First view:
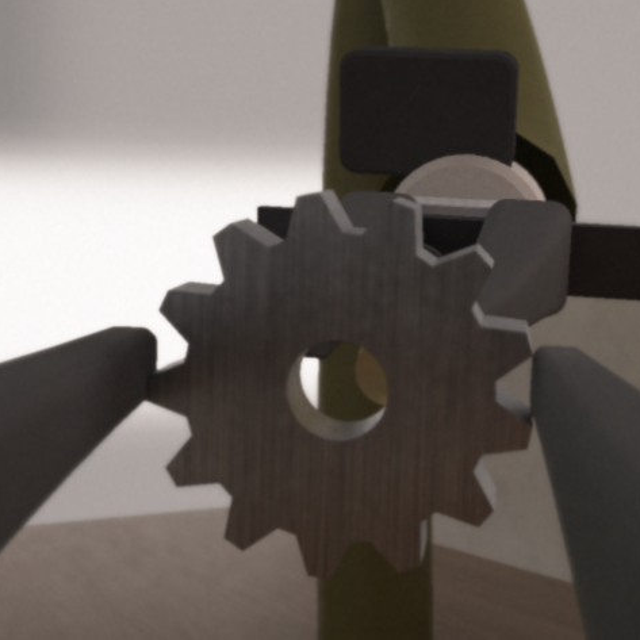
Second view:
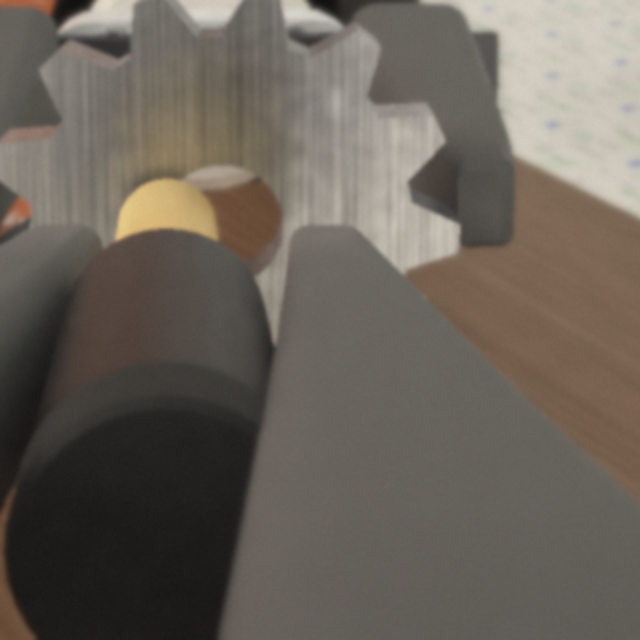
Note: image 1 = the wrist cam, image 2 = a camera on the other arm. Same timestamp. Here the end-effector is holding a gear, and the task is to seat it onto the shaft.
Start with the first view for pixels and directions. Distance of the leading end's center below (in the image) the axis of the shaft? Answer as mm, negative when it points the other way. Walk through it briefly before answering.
Leading end at [348, 375], shaft at [391, 370]
Gap along the axis ≈ 2.0 mm
Pushed straight on, it lands at [349, 371]
Its miss has a component of 1.4 px toward the bottom of the picture
Scale that way ≈ 6.64 px/mm
Offset = 1.4 / 6.64 = 0.2 mm
So: 0.2
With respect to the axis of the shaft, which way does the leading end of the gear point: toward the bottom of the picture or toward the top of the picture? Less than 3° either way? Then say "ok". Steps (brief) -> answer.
Leading end at [348, 375]
10 mm back along its center line: [336, 391]
If it were straight, that would be at [341, 393]
The difference has a component of 1.7 px toward the top of the picture
At about 7.17 px/mm, that's 1.7 / 7.17 = 0.2 mm
Its back end leans asin(0.2 / 10) = 1° that way, so its leading end points toward the bottom of the picture
So: ok
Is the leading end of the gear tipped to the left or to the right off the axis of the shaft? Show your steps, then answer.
Leading end at [348, 375]
10 mm back along its center line: [336, 391]
If it were straight, that would be at [341, 393]
The difference has a component of 4.8 px to the left
At about 7.36 px/mm, that's 4.8 / 7.36 = 0.7 mm
Its back end leans asin(0.7 / 10) = 4° that way, so its leading end points to the right
So: right
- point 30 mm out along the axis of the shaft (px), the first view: [377, 431]
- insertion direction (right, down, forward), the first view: [0.02, -0.15, 0.99]
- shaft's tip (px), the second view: [167, 226]
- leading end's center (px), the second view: [222, 226]
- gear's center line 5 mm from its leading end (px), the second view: [223, 216]
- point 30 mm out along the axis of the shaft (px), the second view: [168, 178]
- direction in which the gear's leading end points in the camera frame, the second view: [0.03, 0.15, -0.99]
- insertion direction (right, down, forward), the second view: [0.09, 0.13, -0.99]
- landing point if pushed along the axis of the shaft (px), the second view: [222, 230]
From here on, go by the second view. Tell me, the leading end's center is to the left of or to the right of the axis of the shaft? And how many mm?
right, 6.2 mm
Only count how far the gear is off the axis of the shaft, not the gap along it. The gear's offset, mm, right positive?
6.2 mm
